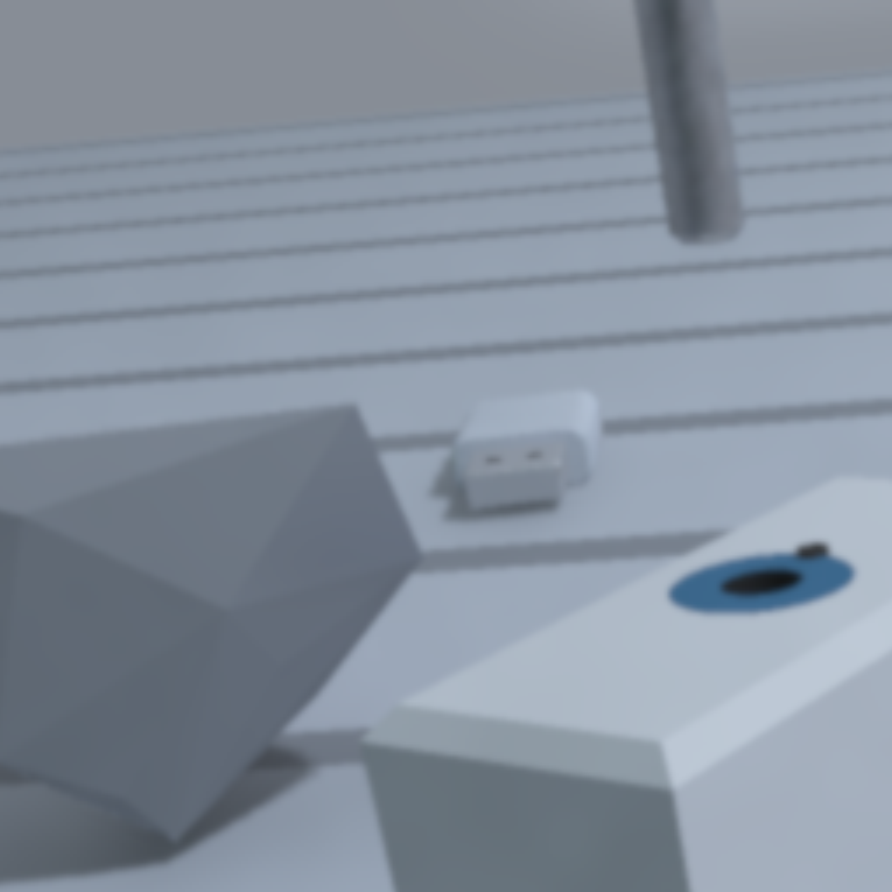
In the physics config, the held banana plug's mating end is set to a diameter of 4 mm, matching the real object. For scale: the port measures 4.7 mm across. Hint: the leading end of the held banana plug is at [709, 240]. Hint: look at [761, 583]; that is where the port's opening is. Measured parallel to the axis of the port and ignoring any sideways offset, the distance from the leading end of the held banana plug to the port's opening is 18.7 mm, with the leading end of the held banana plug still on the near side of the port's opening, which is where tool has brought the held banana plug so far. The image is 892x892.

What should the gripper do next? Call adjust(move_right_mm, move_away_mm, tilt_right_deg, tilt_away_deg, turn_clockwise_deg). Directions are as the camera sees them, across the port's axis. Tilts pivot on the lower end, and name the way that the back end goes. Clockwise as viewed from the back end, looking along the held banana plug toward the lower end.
adjust(0.2, 0.1, 0, 0, 0)
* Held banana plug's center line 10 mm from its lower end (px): [679, 35]
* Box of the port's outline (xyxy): [719, 569, 803, 596]
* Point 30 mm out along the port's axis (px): [678, 6]
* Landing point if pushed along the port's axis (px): [758, 583]
